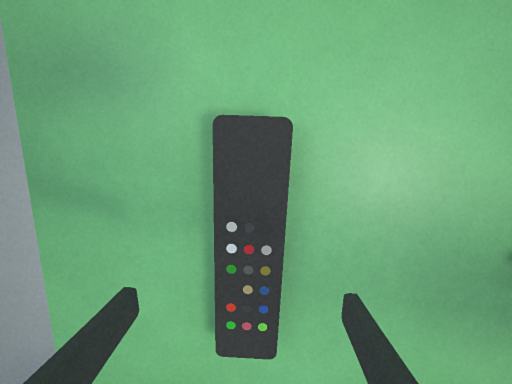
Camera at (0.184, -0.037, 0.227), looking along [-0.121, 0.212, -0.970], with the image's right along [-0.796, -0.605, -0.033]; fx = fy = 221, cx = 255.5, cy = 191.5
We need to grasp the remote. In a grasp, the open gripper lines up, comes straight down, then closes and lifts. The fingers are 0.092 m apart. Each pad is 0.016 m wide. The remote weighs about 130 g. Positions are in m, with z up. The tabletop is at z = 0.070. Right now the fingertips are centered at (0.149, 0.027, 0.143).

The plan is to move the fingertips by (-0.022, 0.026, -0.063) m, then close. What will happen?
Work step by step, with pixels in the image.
Open fingertips: (190, 279) and (311, 282)
Their height above the table: 0.010 m
Way in: clear.
The fingers overlap it by 0.009 m from their tips.
Width at the pads: 0.048 m
Once gripped, the pads press on it head-on.
Weight: about 130 g
Center of mass: (249, 247), 0.028 m horizontally from the middle of where it's gripped
The pads can hold that.
Answer: It's held firmly, and lifts cleanly.

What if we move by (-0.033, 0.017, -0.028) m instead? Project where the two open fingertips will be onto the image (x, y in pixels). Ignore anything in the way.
(195, 313) and (347, 318)

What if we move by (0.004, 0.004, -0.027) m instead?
(153, 267) and (315, 271)

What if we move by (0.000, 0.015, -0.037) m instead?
(158, 274) and (304, 277)
